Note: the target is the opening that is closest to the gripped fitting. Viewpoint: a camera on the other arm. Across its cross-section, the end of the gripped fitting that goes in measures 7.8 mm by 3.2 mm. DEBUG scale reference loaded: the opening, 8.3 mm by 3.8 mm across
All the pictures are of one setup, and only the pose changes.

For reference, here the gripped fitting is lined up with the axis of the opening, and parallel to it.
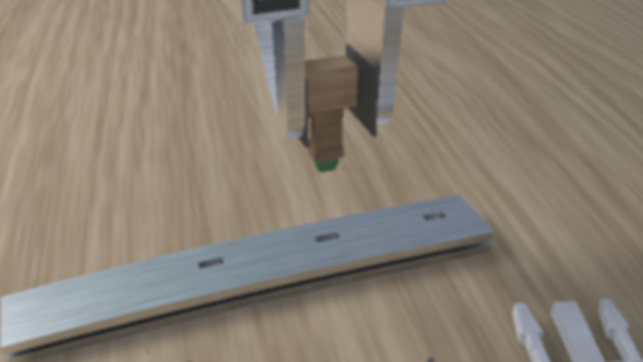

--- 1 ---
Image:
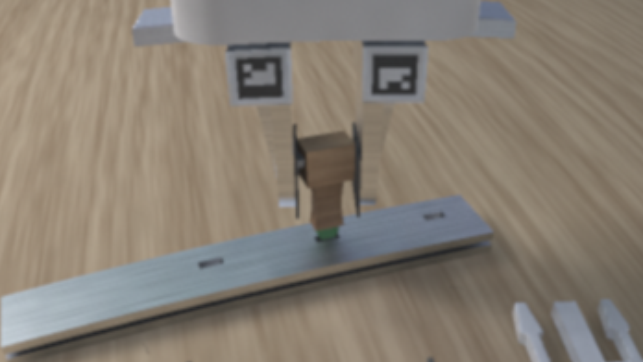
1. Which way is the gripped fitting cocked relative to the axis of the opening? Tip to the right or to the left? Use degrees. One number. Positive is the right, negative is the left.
0
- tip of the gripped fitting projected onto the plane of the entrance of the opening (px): (327, 236)
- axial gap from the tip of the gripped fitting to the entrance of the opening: 0.2 mm

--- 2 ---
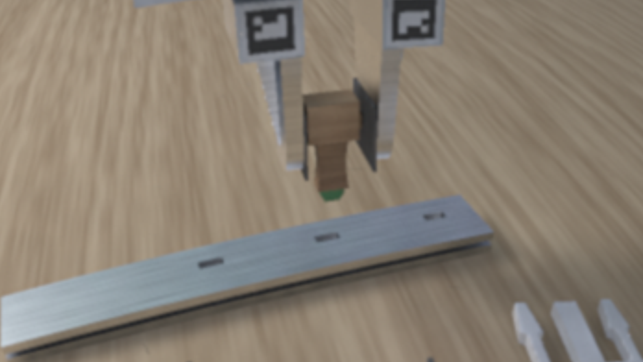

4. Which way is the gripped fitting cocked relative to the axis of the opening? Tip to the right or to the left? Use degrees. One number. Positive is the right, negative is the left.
1
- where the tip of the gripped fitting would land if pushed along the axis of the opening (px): (331, 236)
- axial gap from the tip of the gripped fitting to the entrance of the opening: 14.7 mm
